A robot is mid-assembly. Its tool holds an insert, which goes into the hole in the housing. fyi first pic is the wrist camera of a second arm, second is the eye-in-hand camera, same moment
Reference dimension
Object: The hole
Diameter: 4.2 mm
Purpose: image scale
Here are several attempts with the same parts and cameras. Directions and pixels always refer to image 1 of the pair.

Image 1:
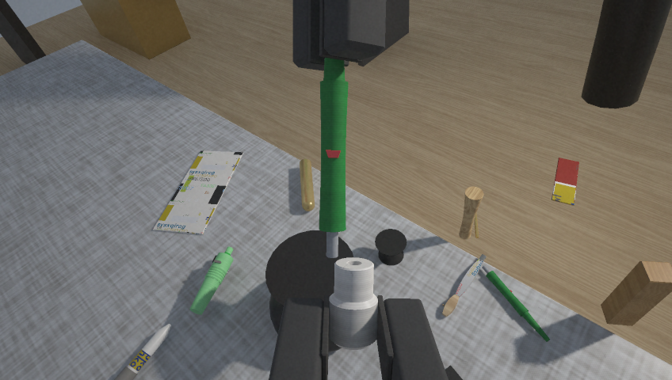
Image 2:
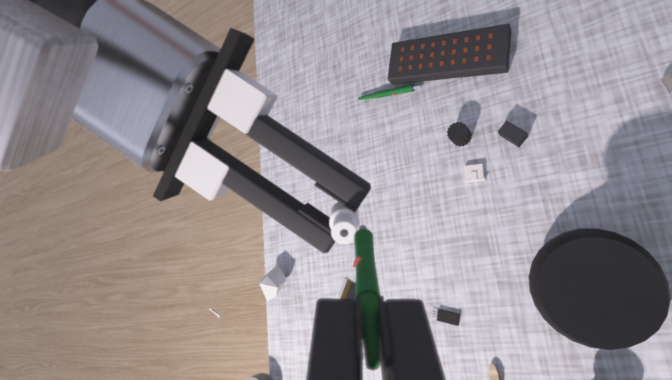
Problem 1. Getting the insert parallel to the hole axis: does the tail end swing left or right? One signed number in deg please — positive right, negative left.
0.0

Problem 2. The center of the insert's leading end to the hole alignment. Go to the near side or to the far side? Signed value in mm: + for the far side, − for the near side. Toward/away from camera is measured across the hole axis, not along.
-5.8

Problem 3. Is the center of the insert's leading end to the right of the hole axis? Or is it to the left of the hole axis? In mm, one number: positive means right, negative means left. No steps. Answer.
-6.8

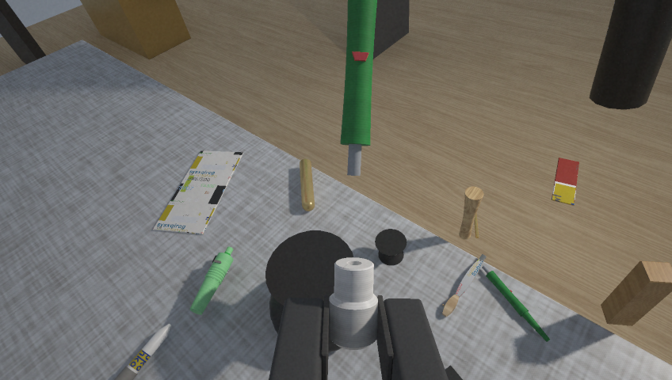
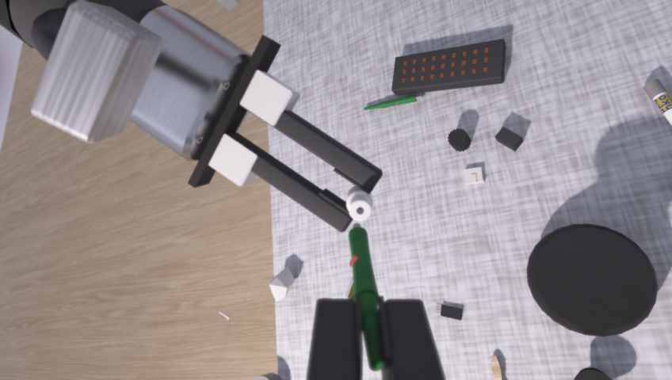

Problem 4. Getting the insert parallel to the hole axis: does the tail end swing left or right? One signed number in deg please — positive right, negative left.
-1.8

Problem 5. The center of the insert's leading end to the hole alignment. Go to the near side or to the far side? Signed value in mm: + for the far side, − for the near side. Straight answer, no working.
+3.3

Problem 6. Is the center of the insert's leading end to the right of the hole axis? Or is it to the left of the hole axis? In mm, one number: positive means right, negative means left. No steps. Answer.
-0.6
